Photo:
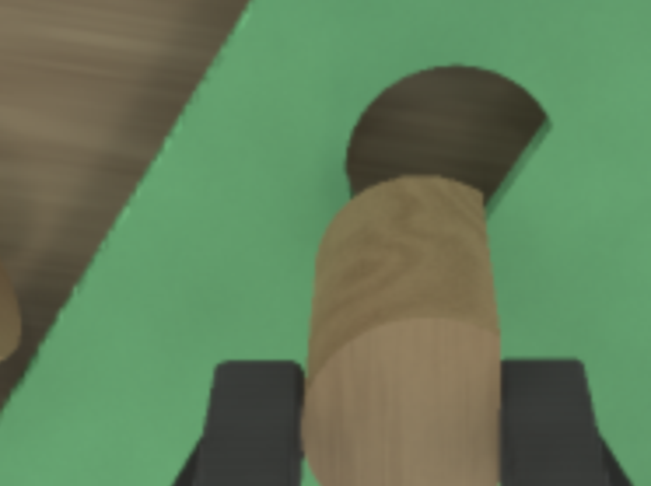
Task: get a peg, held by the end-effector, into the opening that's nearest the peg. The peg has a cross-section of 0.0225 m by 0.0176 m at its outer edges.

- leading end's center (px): [420, 273]
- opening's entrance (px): [452, 165]
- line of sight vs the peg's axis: 26°
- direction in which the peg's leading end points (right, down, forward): [0.00, -0.36, 0.93]
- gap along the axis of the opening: 0.0090 m
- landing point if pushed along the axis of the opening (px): [415, 235]
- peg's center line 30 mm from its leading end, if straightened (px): [441, 429]

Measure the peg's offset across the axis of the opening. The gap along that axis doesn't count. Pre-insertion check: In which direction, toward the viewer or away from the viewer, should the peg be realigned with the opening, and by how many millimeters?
Toward the viewer, 7.7 mm

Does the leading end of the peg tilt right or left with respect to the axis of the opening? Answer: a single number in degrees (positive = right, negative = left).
+2

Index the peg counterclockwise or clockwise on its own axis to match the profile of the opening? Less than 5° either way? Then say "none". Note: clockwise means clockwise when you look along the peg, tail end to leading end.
clockwise

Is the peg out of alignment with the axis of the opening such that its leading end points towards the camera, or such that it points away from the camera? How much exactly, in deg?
away, 2°
